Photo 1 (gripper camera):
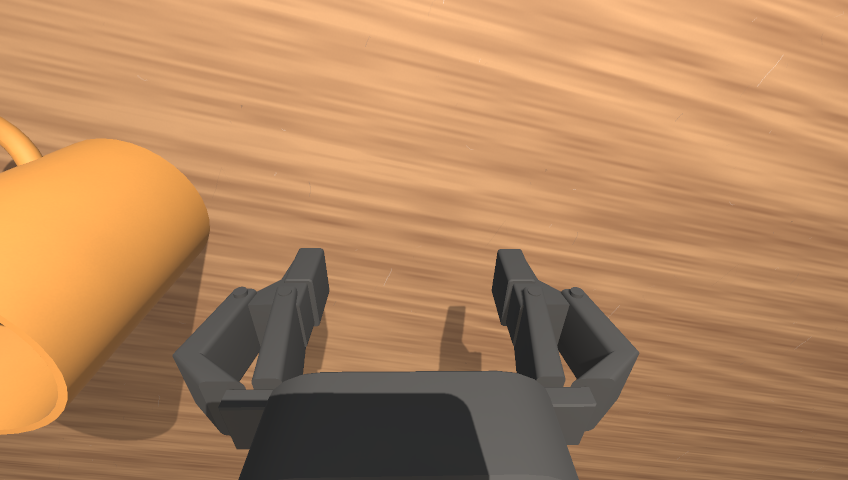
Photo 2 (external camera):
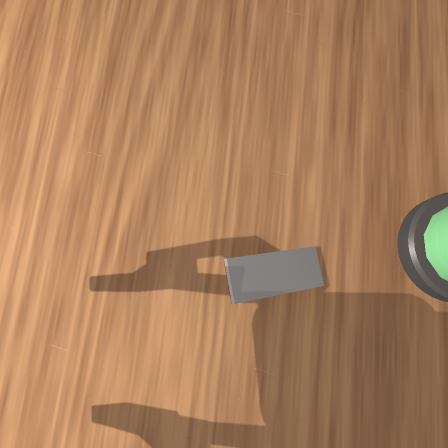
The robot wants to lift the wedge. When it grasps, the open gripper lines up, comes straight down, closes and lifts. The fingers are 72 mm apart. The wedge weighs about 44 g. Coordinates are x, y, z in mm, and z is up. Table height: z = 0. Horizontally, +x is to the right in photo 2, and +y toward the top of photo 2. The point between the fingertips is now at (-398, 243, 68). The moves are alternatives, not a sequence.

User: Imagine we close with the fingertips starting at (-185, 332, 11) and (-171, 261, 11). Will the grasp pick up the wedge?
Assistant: Yes.

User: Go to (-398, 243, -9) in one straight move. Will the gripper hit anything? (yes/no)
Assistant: yes

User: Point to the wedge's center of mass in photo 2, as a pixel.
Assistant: (262, 275)

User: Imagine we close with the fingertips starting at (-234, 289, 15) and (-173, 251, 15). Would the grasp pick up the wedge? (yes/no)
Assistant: no

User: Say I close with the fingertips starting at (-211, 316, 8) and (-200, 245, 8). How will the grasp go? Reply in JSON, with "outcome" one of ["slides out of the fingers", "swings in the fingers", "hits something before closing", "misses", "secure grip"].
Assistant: {"outcome": "secure grip"}

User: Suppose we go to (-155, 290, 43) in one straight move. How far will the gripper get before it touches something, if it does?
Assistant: All the way

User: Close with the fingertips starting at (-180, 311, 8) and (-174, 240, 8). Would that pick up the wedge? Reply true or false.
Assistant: true

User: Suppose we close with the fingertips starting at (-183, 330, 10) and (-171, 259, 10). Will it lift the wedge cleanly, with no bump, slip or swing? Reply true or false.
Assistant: true

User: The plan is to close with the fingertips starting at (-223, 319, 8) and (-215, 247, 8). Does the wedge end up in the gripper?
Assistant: No.

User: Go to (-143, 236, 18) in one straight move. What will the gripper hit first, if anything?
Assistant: The wedge

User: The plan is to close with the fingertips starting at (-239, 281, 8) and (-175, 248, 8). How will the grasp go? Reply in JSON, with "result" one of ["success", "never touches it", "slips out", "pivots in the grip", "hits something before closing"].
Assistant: {"result": "slips out"}

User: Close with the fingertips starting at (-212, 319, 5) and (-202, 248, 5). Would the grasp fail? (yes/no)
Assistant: no
